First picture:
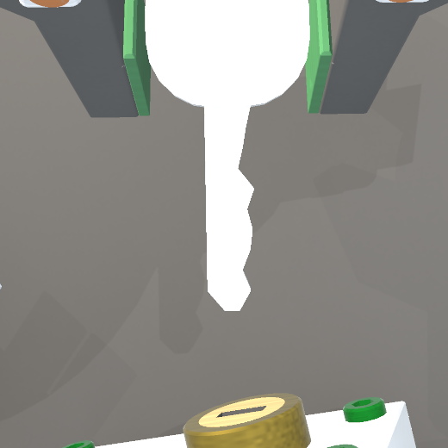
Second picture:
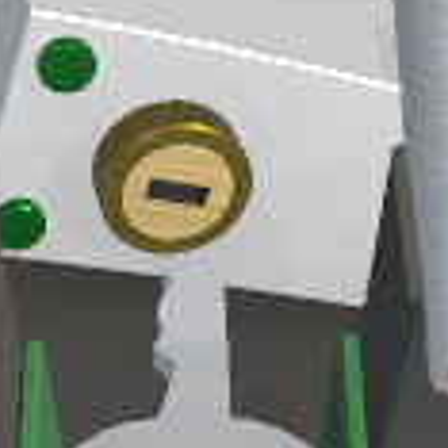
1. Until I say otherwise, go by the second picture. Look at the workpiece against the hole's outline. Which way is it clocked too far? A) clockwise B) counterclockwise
B

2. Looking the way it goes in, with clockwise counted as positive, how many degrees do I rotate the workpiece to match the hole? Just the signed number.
+19

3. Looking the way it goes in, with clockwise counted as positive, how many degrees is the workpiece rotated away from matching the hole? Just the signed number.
-19

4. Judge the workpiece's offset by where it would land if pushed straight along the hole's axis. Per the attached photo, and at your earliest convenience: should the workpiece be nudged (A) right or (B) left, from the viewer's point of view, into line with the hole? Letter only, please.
A

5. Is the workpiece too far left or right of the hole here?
left

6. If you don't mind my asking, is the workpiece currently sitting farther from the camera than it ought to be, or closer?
closer

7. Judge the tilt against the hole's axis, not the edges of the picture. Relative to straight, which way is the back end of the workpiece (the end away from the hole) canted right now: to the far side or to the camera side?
Camera side

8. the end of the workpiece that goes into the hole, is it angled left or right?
right

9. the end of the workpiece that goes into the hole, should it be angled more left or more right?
left
